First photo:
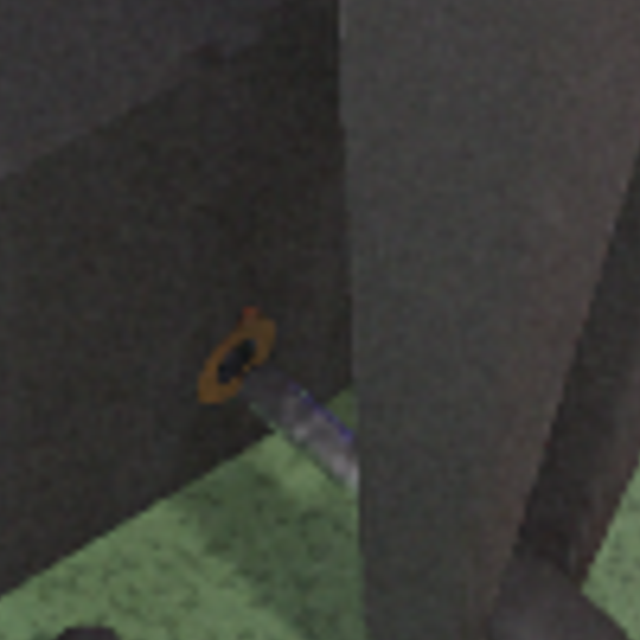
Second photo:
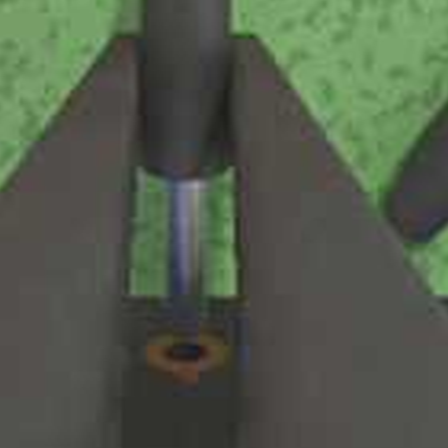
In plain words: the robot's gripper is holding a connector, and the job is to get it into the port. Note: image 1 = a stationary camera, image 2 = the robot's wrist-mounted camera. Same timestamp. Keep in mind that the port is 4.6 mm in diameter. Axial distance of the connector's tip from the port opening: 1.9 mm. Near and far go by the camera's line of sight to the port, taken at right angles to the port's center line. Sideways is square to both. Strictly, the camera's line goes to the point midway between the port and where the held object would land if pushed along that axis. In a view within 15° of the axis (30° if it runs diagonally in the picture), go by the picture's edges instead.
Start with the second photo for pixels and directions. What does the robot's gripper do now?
It's lined up and straight, so slide it straight in.
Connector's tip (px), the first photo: [251, 377]
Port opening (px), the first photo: [236, 360]
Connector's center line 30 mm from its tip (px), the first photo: [521, 614]
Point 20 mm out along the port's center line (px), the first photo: [412, 516]
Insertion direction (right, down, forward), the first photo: [-0.66, -0.51, 0.55]
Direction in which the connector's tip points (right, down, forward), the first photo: [-0.66, -0.51, 0.55]
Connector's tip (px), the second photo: [185, 334]
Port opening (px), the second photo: [185, 352]
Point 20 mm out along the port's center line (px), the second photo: [185, 164]
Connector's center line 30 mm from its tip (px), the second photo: [185, 47]
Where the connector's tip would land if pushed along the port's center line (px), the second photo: [185, 351]
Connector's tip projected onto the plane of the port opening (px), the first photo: [235, 363]
